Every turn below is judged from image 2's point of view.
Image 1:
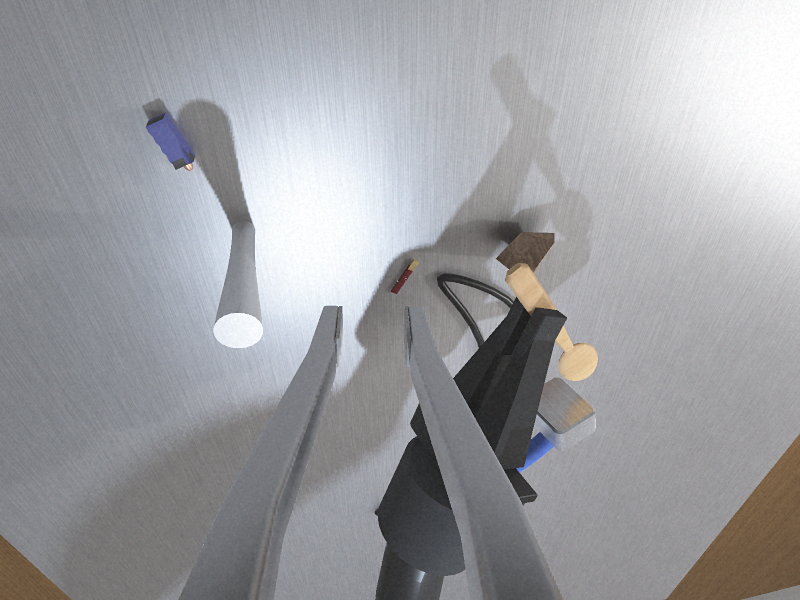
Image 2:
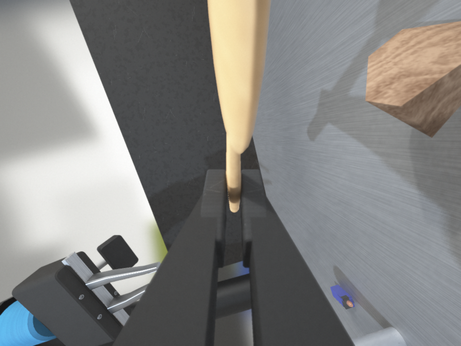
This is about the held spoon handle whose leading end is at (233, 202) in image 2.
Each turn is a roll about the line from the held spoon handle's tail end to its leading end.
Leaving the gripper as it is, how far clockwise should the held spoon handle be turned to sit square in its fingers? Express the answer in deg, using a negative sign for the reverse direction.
7

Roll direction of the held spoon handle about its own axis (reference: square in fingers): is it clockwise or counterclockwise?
counterclockwise

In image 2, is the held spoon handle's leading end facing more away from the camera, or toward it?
away
